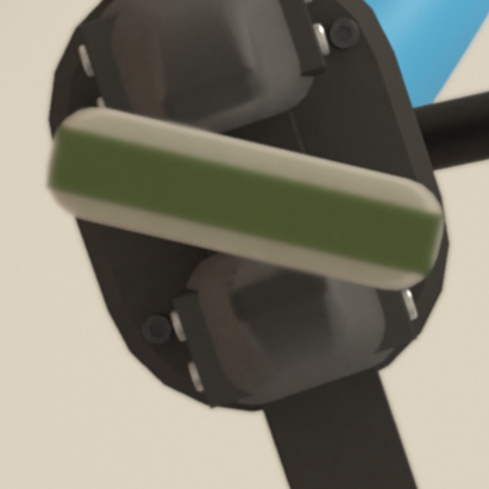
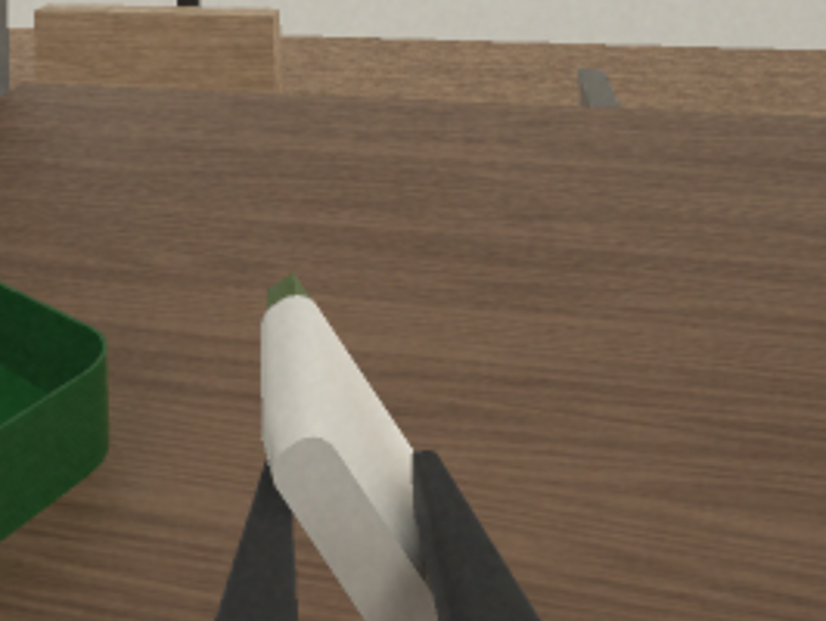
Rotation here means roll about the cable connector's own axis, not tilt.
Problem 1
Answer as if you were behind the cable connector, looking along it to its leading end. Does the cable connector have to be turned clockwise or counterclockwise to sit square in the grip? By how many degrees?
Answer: Clockwise, 32°

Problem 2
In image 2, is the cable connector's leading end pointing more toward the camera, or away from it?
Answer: Away

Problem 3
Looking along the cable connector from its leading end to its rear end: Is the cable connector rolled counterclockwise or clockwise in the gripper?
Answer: Clockwise
